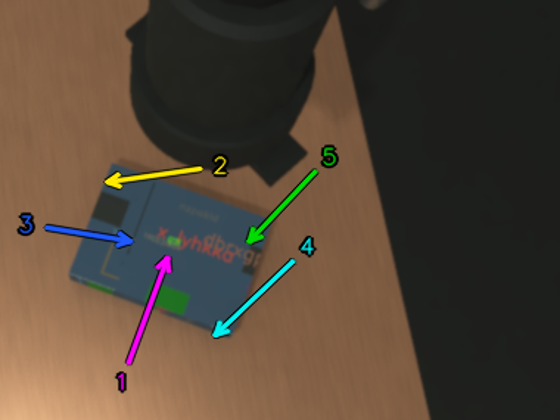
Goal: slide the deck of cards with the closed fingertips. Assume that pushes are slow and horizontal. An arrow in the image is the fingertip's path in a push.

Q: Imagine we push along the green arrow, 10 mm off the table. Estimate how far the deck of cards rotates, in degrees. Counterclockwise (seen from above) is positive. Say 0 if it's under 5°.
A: -10
